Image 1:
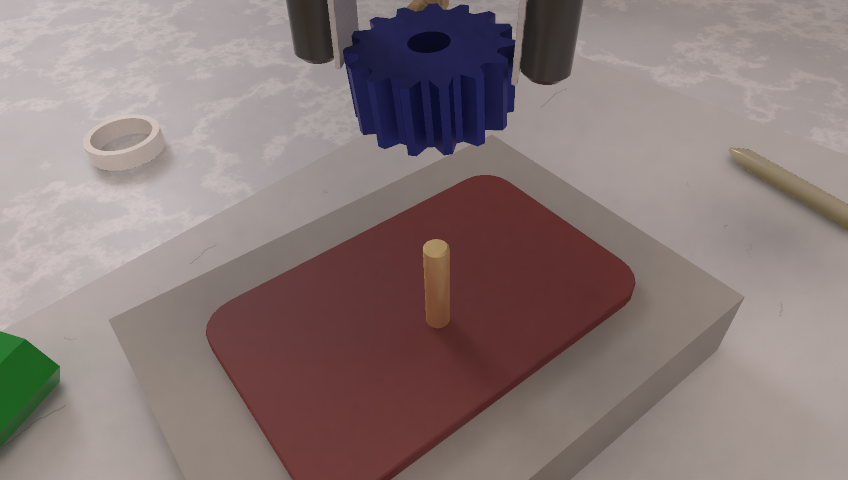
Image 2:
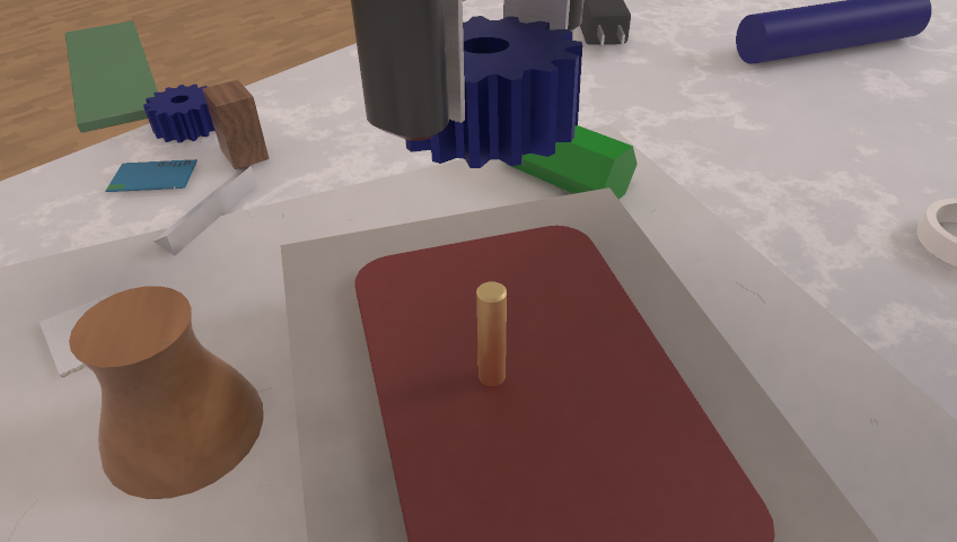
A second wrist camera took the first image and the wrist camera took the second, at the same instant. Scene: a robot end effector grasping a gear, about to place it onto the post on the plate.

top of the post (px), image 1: (436, 246)
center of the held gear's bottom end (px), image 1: (434, 107)
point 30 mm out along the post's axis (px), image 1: (433, 157)
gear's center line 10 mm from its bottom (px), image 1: (431, 67)
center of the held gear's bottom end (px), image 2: (487, 124)
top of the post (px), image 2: (491, 289)
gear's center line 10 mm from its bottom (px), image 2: (485, 75)
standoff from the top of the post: 44.4 mm
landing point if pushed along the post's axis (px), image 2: (488, 290)
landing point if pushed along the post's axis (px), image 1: (437, 248)
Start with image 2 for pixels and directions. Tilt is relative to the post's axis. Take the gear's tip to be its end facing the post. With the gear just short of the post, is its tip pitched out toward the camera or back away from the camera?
Out toward the camera
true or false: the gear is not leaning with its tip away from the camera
true
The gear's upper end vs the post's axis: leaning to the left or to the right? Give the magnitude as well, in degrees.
1.0° left
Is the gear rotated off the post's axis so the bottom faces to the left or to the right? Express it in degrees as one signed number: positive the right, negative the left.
1.0
